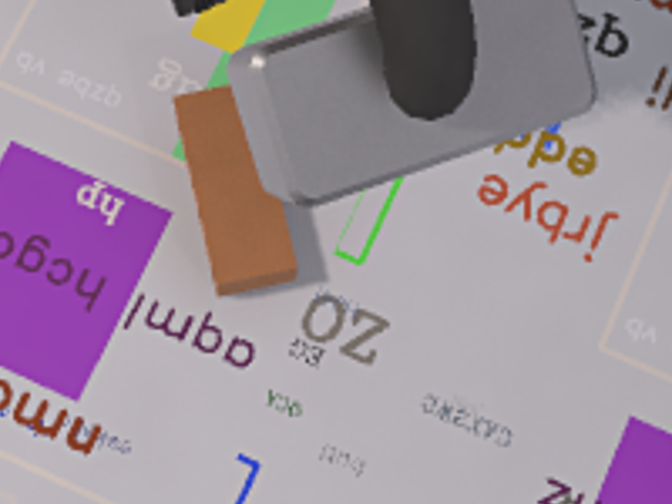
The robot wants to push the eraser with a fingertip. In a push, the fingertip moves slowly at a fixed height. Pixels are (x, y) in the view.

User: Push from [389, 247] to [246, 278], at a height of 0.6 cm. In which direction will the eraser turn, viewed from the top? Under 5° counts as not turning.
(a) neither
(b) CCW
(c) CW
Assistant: c
